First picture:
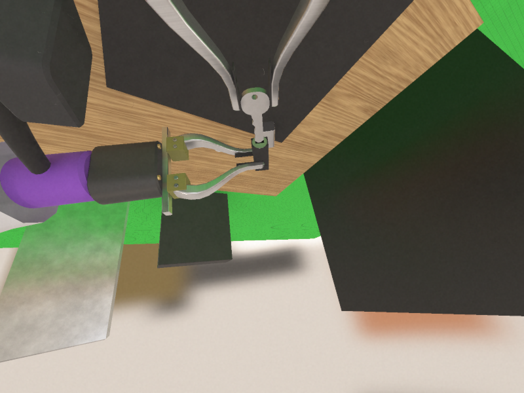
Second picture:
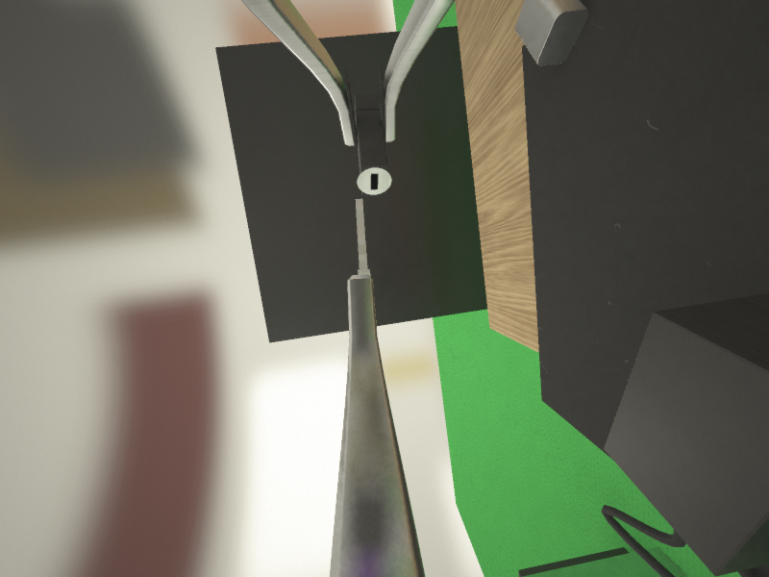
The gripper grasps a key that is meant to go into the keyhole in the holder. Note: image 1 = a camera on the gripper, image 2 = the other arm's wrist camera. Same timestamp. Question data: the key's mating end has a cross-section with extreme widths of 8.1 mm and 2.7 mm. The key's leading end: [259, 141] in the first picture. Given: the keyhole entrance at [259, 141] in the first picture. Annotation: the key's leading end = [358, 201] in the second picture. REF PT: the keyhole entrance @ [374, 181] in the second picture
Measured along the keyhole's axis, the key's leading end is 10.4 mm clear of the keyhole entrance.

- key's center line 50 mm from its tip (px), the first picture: [254, 92]
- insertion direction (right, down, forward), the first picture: [0.04, 0.36, 0.93]
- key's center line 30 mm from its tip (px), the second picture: [363, 267]
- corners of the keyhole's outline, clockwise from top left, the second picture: [370, 173], [378, 173], [377, 189], [370, 189]
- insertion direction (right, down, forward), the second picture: [-0.10, -0.89, 0.44]
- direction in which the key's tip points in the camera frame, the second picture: [-0.09, -0.89, 0.44]
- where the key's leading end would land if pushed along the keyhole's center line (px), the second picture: [357, 181]
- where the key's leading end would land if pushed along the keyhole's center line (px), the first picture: [259, 148]
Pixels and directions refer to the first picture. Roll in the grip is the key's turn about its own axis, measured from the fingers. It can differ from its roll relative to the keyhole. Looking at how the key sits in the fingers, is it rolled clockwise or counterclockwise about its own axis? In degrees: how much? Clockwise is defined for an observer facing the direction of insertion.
0°
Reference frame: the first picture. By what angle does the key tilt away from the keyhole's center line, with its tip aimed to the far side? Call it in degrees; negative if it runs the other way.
1
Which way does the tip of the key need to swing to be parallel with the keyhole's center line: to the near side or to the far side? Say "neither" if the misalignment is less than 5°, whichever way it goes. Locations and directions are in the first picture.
neither
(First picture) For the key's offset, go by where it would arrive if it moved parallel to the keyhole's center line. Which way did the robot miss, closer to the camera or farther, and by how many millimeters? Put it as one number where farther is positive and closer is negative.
-6.9 mm
